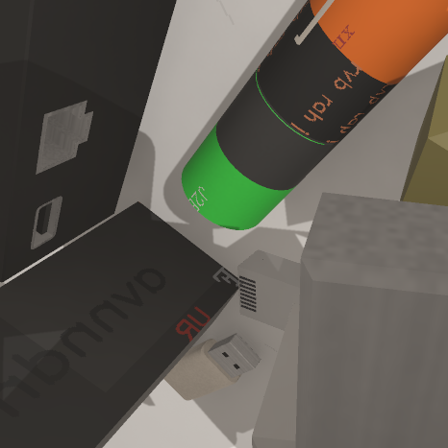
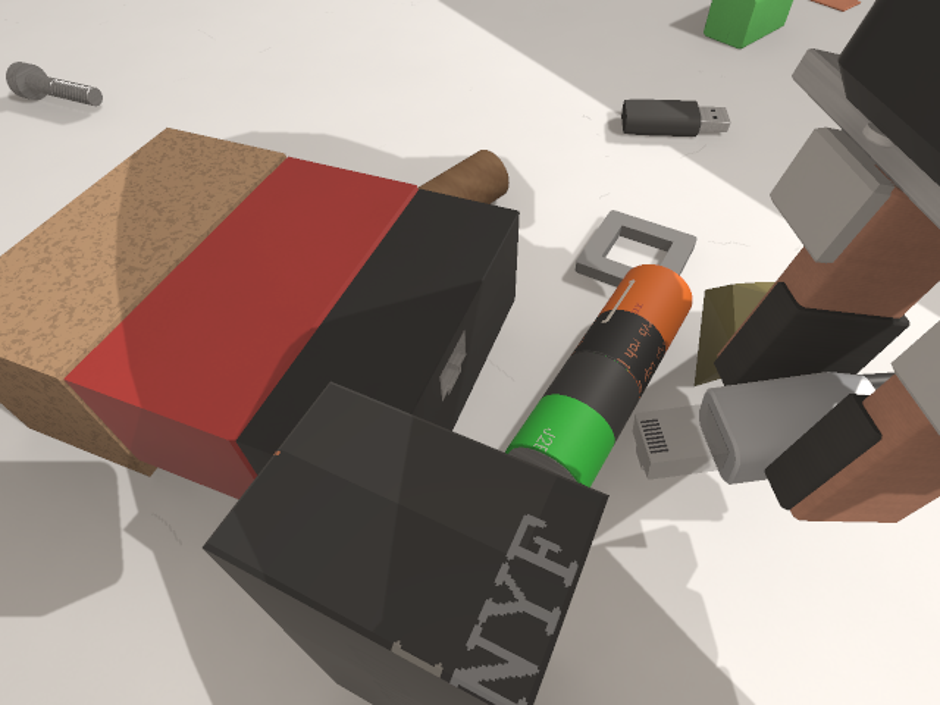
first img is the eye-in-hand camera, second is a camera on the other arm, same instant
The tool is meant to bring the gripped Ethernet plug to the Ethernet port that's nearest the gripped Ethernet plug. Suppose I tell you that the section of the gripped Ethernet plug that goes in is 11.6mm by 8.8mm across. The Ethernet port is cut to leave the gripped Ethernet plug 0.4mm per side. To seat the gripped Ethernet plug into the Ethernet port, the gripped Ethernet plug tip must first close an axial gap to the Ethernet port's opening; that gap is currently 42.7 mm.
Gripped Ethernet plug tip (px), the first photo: (248, 281)
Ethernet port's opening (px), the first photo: (61, 137)
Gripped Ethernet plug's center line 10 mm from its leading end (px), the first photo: (292, 297)
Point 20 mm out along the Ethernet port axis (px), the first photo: (152, 201)
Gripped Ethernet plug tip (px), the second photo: (641, 446)
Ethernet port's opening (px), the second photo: (453, 365)
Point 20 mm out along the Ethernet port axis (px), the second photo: (540, 391)
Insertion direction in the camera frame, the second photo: [-0.93, -0.27, 0.25]
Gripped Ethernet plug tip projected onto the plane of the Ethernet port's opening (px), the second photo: (445, 385)
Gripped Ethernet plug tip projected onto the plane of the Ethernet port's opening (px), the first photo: (64, 153)
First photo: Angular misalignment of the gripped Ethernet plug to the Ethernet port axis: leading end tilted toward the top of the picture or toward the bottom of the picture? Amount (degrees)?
Down, 14°
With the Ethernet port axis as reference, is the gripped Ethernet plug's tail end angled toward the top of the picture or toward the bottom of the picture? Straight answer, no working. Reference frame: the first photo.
Up
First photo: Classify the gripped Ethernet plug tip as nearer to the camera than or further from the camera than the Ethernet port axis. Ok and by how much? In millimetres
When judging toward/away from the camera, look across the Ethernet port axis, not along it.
Further, 5 mm
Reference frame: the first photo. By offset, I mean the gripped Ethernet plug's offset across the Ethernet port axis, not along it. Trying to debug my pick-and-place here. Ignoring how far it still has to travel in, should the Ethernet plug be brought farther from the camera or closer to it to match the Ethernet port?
Closer
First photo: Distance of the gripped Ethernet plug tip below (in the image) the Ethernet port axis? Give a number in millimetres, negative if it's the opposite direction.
+2
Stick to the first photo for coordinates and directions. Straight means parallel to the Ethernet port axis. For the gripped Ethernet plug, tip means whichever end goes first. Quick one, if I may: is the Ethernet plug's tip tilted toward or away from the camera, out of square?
Away
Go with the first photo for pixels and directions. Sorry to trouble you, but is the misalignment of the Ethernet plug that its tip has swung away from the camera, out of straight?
Yes
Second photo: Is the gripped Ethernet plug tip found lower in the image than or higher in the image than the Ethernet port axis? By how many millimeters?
Lower, 5 mm
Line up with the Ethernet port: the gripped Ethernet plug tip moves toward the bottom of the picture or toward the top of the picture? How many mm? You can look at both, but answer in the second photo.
Up, 5 mm
